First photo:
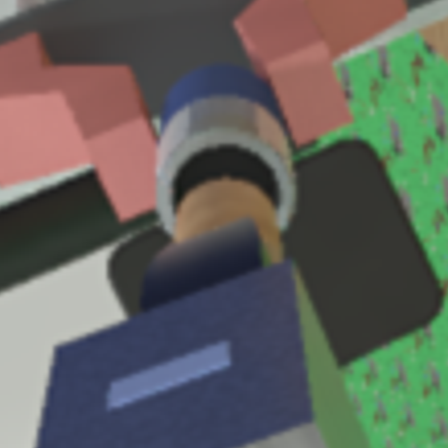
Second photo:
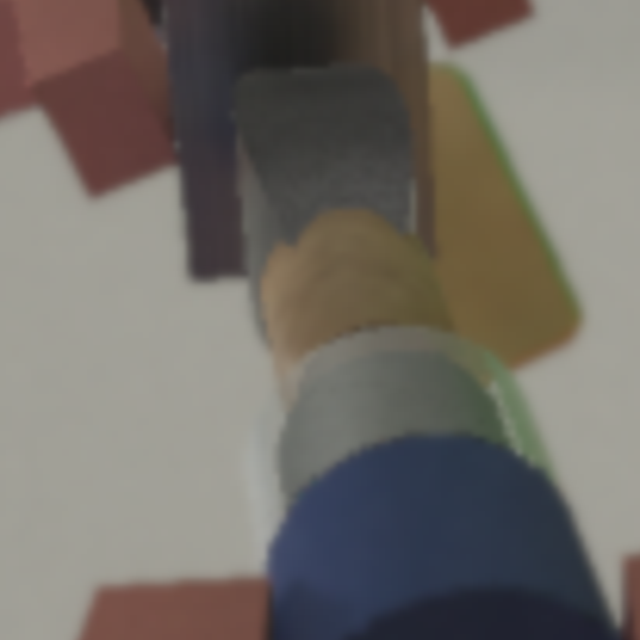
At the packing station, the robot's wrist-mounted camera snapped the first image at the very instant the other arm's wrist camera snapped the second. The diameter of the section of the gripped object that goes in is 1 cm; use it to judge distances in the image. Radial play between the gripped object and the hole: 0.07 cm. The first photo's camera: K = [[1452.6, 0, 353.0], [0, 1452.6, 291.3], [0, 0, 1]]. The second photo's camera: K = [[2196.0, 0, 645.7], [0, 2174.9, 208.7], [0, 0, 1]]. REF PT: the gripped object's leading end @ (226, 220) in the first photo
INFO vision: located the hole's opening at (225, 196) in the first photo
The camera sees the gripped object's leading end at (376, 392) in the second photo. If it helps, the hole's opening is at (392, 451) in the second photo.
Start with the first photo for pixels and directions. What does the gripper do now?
It's lined up and straight, so slide it straight in.
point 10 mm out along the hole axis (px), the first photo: (227, 234)
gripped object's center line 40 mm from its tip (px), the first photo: (235, 424)
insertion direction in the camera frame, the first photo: [-0.09, -0.42, 0.90]
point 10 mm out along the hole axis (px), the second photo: (368, 362)
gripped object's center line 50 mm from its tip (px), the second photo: (293, 80)
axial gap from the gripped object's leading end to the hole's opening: 6 mm
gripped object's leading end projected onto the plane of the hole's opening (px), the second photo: (392, 451)
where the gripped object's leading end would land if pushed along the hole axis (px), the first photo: (225, 196)
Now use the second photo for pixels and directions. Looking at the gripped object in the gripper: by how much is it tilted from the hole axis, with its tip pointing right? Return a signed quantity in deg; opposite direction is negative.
0.0
